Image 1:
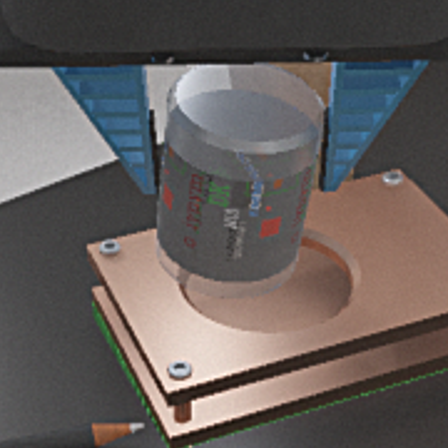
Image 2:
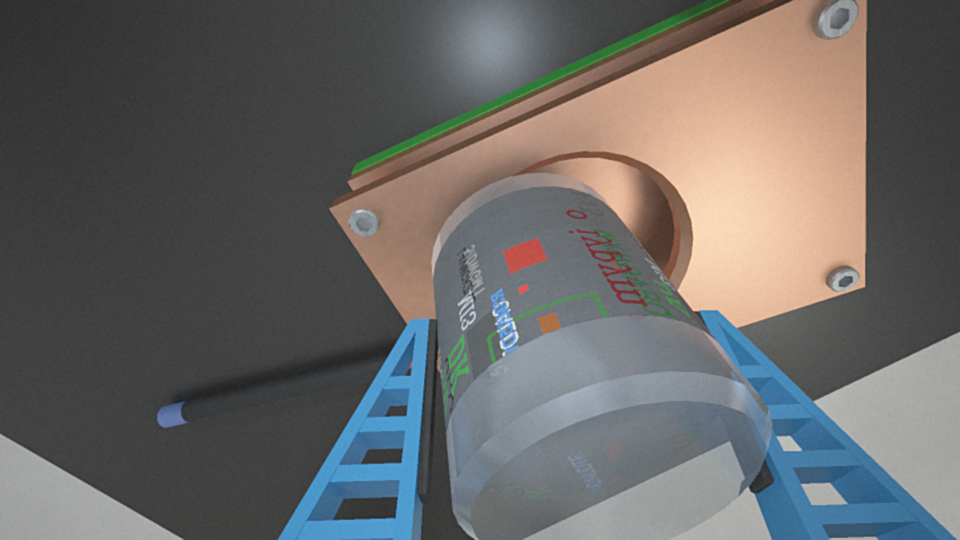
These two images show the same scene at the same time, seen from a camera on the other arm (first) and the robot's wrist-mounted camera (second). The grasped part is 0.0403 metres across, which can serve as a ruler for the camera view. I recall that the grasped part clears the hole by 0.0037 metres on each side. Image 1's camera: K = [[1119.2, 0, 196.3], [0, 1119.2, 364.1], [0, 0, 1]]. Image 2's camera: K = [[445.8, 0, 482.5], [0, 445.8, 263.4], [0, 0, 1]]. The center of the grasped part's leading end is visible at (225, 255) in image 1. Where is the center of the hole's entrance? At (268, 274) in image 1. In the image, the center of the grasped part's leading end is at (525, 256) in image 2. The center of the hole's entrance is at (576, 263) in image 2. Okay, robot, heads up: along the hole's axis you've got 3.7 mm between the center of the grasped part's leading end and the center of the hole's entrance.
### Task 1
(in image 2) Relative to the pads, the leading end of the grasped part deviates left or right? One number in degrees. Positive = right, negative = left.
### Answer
-7
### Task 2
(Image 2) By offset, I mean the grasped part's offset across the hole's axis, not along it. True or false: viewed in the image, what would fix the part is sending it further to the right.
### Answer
True
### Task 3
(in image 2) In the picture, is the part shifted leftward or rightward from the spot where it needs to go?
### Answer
It's shifted leftward.
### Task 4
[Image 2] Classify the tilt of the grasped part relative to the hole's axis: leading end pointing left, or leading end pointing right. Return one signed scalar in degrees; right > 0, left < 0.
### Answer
-5
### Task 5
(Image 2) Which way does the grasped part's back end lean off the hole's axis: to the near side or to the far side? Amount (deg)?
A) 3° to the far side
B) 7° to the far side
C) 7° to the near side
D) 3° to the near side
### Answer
B
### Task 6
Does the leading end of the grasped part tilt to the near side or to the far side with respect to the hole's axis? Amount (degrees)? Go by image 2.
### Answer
7° to the near side
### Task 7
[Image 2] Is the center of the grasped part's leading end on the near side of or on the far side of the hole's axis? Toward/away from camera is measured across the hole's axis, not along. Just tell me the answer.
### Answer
near side
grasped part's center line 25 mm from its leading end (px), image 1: (235, 184)
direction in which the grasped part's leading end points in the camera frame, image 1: [-0.09, 0.69, 0.72]
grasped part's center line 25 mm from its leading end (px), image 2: (557, 339)
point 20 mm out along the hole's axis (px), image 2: (598, 317)
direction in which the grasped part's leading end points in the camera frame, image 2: [-0.14, -0.58, 0.80]
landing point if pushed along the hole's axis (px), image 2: (523, 248)
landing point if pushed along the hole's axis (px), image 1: (225, 265)
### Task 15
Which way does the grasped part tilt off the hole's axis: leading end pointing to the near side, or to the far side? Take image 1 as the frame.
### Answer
far side
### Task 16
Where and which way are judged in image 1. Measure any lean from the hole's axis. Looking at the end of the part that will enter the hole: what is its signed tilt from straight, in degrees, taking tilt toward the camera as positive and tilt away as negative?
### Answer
-5°
